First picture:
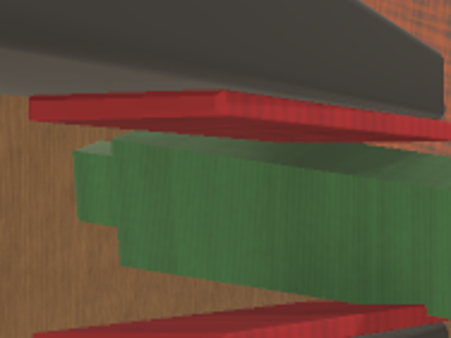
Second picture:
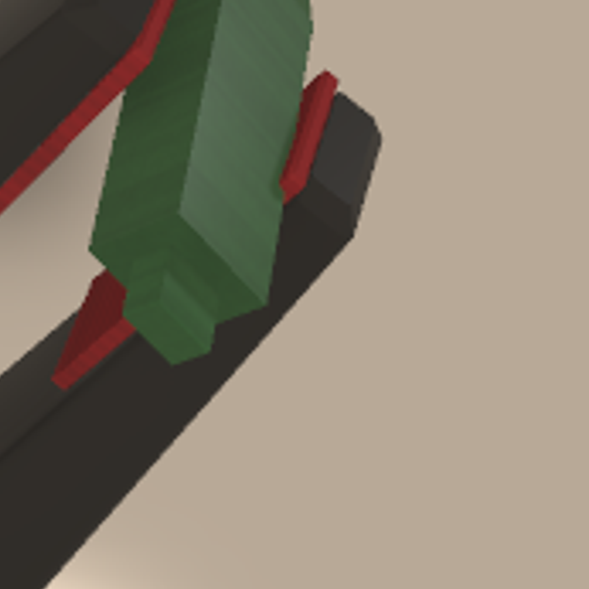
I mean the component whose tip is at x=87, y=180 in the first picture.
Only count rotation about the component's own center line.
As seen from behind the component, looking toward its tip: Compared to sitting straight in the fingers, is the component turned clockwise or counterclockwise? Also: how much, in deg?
Counterclockwise, 18°
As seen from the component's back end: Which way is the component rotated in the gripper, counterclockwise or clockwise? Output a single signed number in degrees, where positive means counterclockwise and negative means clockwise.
18
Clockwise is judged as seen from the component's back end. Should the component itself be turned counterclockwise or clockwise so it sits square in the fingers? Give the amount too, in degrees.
Clockwise, 18°
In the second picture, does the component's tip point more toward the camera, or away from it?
Toward
